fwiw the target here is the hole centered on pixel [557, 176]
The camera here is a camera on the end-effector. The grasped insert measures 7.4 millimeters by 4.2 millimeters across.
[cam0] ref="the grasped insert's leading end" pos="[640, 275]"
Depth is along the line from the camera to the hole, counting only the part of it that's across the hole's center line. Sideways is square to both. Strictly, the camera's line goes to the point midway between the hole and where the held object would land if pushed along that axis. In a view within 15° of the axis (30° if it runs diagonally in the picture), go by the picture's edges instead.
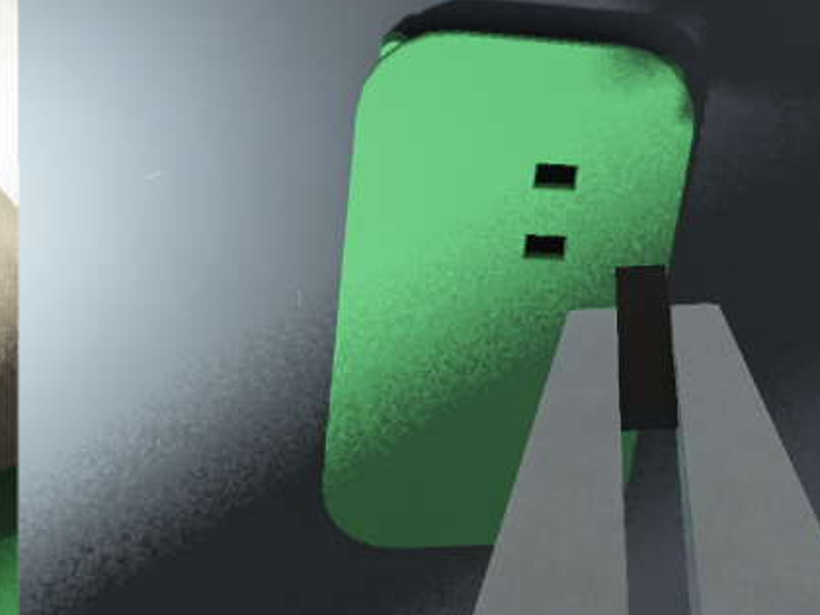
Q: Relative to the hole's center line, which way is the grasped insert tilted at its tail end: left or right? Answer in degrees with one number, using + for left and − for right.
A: +17
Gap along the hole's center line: 36.1 mm
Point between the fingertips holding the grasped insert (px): [644, 332]
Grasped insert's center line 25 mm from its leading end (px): [649, 419]
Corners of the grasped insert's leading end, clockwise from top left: [615, 266], [665, 264], [665, 284], [616, 286]

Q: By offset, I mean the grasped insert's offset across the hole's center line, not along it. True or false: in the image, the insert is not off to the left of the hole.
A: True

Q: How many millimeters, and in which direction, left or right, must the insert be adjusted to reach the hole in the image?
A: 5.3 mm, left

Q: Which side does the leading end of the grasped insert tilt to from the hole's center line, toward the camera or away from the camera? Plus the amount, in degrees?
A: Toward, 12°

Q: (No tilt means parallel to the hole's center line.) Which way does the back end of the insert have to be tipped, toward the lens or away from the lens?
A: Toward the lens

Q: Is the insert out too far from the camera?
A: Yes

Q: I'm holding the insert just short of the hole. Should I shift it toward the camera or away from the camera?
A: I should shift it toward the camera.
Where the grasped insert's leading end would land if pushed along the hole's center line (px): [590, 177]

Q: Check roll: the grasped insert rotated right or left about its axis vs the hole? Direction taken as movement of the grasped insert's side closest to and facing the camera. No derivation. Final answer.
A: Left

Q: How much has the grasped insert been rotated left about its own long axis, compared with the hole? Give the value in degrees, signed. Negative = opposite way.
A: +13
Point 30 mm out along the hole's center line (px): [591, 255]
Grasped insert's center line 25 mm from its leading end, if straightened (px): [689, 371]
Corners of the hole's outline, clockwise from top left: [537, 163], [580, 166], [576, 190], [533, 187]
